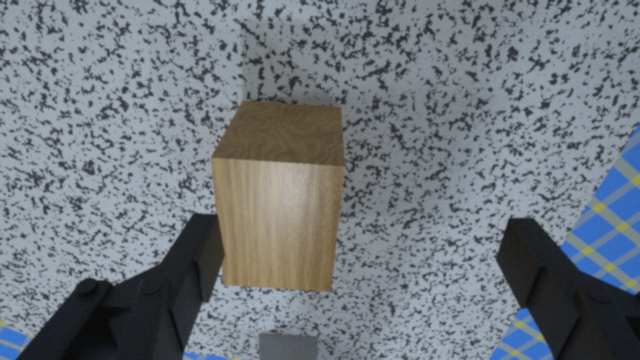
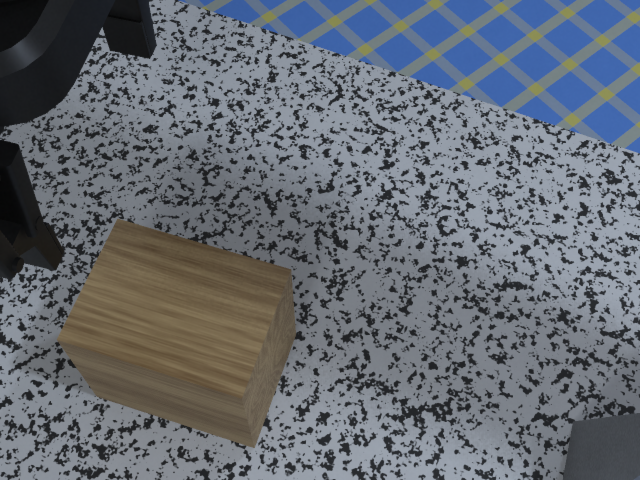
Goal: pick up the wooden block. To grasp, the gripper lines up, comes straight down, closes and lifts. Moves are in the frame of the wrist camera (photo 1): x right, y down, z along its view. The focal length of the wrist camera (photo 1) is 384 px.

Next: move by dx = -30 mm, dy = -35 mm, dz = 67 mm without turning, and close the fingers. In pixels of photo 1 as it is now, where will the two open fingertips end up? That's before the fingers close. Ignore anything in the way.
(194, 144) and (373, 146)

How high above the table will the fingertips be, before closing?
42 mm

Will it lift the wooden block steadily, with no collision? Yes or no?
Yes

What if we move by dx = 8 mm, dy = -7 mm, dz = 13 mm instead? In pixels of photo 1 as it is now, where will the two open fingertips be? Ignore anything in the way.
(253, 208) and (504, 211)
